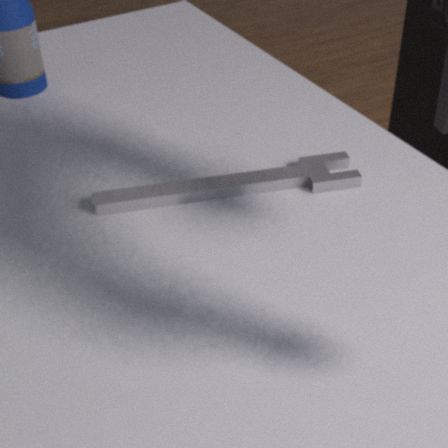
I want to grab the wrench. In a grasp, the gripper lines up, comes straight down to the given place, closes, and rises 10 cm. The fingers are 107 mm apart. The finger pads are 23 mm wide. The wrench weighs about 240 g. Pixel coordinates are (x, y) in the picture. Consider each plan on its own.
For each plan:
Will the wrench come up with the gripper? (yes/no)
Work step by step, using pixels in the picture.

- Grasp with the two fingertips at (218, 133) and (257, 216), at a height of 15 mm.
Way in: clear.
Between the pads: nothing. They close 5 mm short of it.
Answer: no

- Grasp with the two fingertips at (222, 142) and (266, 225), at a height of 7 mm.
Way in: clear.
The fingers overlap it by 3 mm from their tips.
Width at the pads: 16 mm
Once gripped, the pads press on it head-on.
Weight: about 240 g
Center of mass: (238, 184), 3 mm horizontally from the middle of where it's gripped
The pads can hold that.
Answer: yes
